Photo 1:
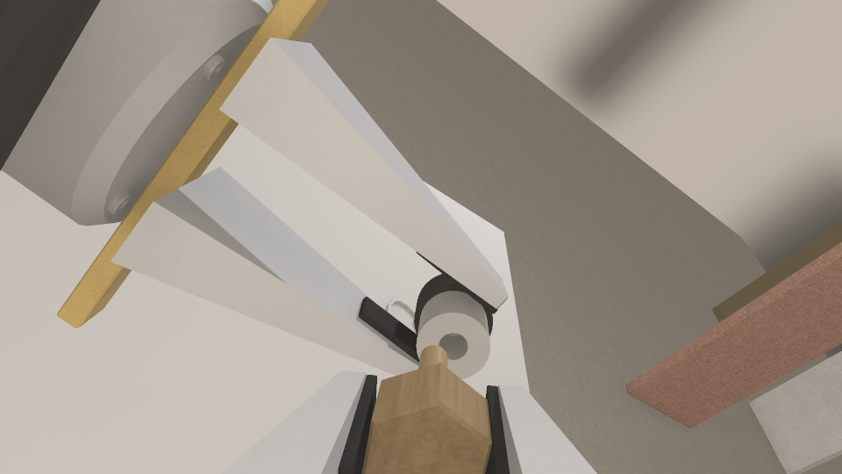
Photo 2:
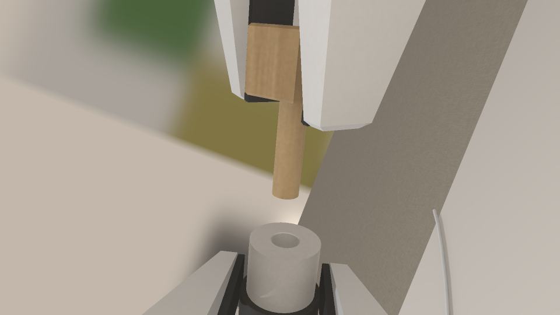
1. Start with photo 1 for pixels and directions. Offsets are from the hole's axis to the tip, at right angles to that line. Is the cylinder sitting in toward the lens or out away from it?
in
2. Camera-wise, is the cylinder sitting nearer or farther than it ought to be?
nearer
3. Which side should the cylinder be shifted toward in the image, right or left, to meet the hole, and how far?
Right, 4 mm
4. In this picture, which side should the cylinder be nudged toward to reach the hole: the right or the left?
It should be nudged toward the right.
